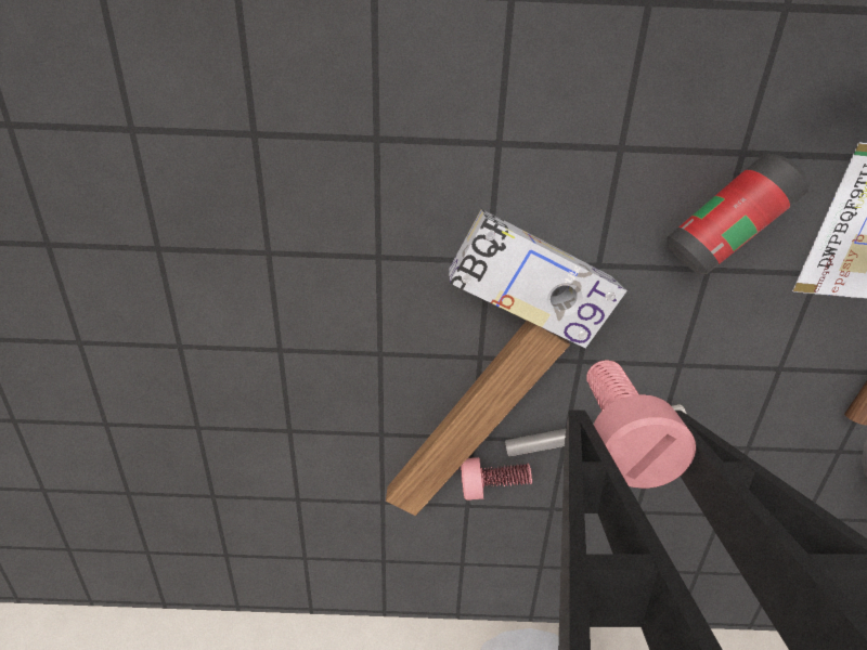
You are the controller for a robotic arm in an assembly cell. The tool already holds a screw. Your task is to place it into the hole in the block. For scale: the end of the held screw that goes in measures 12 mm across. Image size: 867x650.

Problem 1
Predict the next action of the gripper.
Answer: Tilt the screw's rear end 2 degrees to the right, pivoting on its leading end. Shift the screw 2 mm to the right and 2 mm toward the top of the picture. Then slide it straight in.
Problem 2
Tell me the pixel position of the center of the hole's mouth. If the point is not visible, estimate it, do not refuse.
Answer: (564, 299)
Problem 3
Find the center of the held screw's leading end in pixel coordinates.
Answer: (604, 374)
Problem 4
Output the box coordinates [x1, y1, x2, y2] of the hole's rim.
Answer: [551, 287, 578, 311]
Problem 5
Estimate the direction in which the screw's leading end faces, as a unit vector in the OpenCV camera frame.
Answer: [0.05, -0.41, 0.91]
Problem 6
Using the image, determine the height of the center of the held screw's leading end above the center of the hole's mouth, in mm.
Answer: 63
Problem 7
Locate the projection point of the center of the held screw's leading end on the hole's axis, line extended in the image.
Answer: (612, 370)
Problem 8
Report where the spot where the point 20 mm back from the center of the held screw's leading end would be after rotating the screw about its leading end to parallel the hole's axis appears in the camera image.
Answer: (627, 411)
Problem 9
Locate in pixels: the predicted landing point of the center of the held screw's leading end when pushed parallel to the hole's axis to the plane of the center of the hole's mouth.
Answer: (559, 303)
